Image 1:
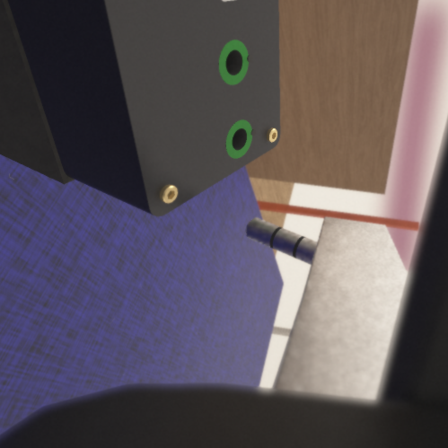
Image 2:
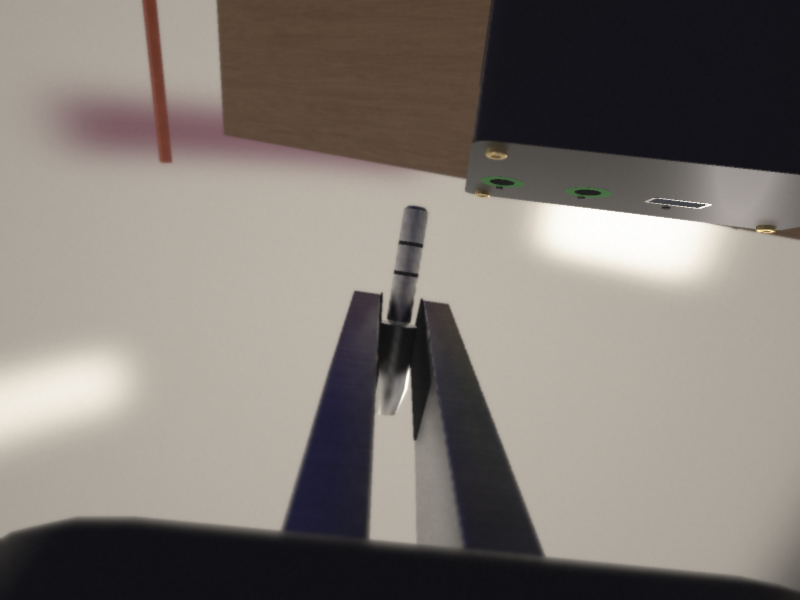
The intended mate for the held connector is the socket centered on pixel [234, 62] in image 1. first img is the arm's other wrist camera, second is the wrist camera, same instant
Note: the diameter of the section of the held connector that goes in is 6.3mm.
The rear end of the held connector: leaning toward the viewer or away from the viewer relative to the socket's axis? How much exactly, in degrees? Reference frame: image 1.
1° away

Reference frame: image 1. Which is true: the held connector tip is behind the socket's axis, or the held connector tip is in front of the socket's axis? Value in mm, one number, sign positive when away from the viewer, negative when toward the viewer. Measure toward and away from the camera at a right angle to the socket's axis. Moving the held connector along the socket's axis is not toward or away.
15.2

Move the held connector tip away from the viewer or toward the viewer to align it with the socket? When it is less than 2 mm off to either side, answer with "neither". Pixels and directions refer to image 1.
toward

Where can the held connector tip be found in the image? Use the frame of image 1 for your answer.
[250, 226]

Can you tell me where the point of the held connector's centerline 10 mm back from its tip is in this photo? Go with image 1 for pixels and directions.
[279, 238]

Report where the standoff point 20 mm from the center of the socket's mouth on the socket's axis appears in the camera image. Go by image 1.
[297, 77]

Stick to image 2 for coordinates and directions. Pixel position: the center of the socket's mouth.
[587, 192]

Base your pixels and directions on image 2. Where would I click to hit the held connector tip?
[416, 207]

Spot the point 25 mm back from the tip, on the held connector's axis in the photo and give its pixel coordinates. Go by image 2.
[401, 304]

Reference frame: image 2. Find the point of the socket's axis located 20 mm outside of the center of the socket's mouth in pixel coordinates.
[575, 267]

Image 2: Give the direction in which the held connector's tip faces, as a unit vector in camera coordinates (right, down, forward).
[0.16, -0.98, -0.07]

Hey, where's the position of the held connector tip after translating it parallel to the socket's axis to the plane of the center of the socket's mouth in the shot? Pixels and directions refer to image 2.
[423, 162]

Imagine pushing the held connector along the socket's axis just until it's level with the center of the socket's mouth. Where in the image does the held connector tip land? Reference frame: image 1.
[220, 214]

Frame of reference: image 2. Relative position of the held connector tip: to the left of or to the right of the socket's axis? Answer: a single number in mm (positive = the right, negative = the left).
-42.1

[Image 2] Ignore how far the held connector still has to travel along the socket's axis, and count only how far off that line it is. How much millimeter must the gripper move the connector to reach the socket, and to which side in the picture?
42.1 mm to the right
